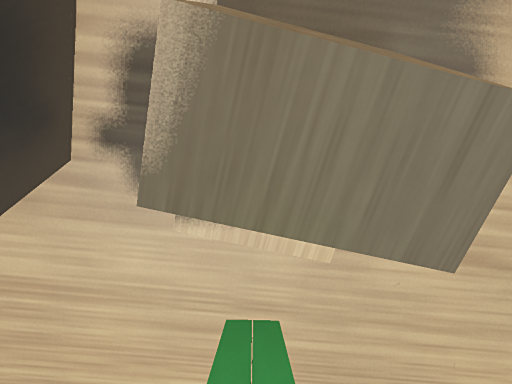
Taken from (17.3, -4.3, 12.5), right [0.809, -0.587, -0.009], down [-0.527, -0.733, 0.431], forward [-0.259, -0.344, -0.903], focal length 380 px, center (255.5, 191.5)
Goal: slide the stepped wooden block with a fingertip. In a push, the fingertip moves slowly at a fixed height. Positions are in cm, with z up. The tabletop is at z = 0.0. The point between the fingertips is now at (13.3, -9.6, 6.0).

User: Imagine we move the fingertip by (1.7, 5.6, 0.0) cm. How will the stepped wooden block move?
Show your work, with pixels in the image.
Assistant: The push goes from (252, 330) to (136, 82).
In the image, it goes mostly up.
The center of mass is at (295, 127). Projected to the push's height, it's at (309, 172).
The push's line passes left of the center of mass.
Pushing up, left of the center of mass, turns it clockwise.
Answer: It slides, and turns clockwise by about 30° (seen from above).

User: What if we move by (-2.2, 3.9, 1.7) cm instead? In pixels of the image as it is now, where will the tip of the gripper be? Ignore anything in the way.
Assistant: (6, 322)

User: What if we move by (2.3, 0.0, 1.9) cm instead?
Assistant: (359, 357)
